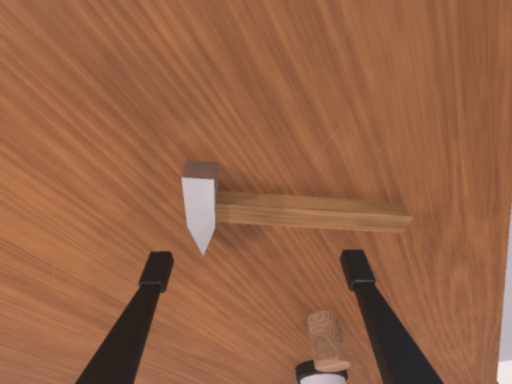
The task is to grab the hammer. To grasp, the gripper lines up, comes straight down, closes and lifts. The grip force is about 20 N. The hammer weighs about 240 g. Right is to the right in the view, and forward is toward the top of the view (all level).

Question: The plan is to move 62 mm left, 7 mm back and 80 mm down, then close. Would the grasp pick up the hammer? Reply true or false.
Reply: false
